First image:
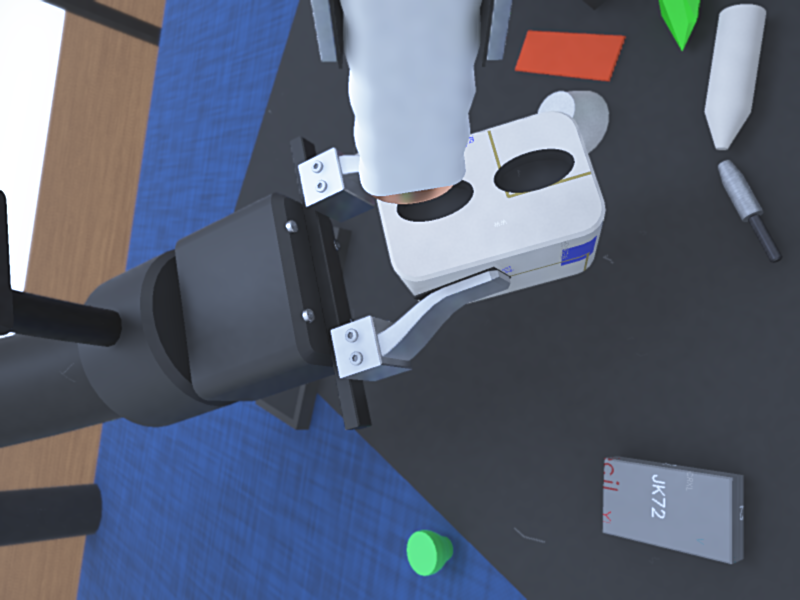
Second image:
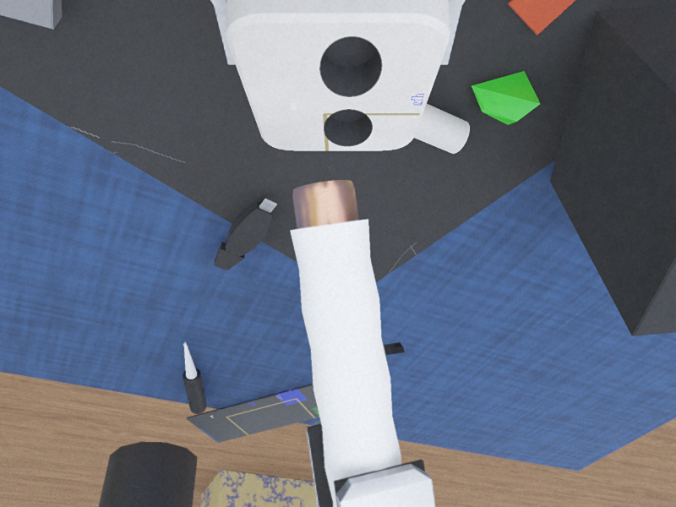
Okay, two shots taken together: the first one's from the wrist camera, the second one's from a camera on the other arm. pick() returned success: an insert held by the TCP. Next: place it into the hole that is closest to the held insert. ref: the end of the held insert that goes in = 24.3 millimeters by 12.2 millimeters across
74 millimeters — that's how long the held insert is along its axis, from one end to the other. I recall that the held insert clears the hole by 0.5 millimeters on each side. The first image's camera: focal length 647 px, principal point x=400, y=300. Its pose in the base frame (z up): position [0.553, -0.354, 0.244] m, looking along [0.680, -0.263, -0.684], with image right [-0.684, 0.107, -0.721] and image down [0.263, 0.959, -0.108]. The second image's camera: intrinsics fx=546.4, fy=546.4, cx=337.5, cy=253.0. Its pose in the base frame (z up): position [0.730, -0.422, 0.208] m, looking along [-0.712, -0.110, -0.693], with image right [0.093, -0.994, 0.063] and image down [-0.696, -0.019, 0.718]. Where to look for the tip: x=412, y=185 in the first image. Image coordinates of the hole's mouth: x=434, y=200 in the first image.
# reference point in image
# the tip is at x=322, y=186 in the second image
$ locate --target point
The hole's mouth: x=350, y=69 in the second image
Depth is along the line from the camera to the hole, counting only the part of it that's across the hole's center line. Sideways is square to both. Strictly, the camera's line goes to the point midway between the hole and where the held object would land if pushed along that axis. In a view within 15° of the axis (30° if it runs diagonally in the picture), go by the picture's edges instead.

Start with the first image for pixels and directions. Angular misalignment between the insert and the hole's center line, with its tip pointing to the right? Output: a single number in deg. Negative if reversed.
-14
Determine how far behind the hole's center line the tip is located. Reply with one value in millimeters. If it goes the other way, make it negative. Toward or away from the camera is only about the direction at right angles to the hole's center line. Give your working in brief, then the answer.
The first image: tip at x=412, y=185, hole at x=434, y=200
The second image: tip at x=322, y=186, hole at x=350, y=69
Let g be the gap along the axis, d the offset away from the first image's camera, and s the offset to the right in the first image
s ≈ -4.2 mm
In the first image it looks 6.1 mm out along the axis: 0.41 g + 0.91 d + 0.02 s = 6.1
In the second image it looks 21.6 mm out along the axis: 0.88 g - 0.06 d + 0.47 s = 21.6
Solving: g = 26.4 mm, d = -5.1 mm
Answer: -5.1
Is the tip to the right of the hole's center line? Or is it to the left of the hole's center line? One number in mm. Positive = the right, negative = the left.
-4.2
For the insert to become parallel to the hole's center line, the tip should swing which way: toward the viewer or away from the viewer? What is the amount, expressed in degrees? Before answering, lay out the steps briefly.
Tip at x=412, y=185
50 mm back along its center line: x=411, y=43
If it were straight, that would be at x=364, y=84
The difference has a component of 22.0 px away from the viewer
At about 4.19 px/mm, that's 22.0 / 4.19 = 5.3 mm
Its tail end leans asin(5.3 / 50) = 6° that way, so its tip points toward the viewer
Answer: 6 deg away
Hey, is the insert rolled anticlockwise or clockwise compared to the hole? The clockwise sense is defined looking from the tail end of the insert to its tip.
Clockwise
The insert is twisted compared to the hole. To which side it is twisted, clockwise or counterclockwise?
Clockwise
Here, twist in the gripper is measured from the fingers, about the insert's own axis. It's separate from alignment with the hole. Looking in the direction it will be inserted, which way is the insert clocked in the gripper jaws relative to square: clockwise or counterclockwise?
Counterclockwise
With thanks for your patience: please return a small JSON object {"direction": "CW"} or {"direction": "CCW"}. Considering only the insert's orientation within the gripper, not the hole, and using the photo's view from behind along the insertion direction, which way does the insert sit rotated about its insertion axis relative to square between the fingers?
{"direction": "CCW"}
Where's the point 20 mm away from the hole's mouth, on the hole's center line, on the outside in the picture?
x=423, y=173
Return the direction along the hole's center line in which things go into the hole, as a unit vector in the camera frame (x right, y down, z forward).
[0.21, 0.24, 0.95]
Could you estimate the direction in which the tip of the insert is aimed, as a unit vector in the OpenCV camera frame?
[0.02, 0.42, 0.91]
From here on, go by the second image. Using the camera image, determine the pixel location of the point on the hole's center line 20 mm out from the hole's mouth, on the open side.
x=351, y=160
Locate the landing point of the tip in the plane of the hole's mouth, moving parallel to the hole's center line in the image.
x=323, y=61
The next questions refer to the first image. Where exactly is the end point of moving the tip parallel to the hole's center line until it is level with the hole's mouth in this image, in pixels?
x=428, y=219
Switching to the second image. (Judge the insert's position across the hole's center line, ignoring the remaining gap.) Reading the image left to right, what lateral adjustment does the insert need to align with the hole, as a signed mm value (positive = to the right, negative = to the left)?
+5.7 mm
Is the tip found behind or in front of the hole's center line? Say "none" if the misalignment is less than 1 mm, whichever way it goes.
In front
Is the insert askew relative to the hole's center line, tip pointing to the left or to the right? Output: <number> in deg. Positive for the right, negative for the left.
-8
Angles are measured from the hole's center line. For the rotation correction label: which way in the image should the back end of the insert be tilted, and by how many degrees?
Left, 8°
